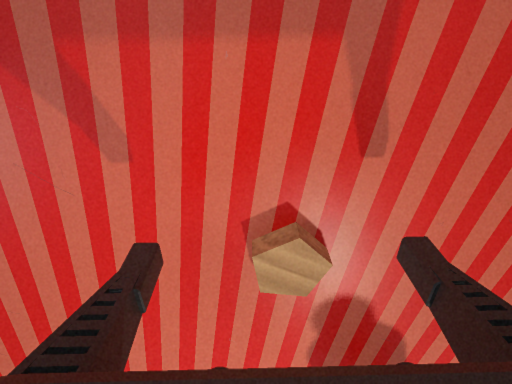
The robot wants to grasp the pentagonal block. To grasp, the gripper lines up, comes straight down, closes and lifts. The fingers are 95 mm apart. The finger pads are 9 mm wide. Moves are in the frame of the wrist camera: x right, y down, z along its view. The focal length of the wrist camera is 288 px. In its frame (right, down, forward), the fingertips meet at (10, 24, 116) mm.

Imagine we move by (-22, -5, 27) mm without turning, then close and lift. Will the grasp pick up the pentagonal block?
No.

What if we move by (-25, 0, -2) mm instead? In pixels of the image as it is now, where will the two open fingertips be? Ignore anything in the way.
(96, 254) and (337, 248)

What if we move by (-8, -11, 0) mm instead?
(142, 225) and (379, 220)

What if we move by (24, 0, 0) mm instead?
(221, 253) and (457, 247)

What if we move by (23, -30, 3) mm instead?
(219, 179) and (450, 174)

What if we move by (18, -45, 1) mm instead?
(207, 141) and (440, 136)

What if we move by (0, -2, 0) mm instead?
(161, 247) and (398, 242)
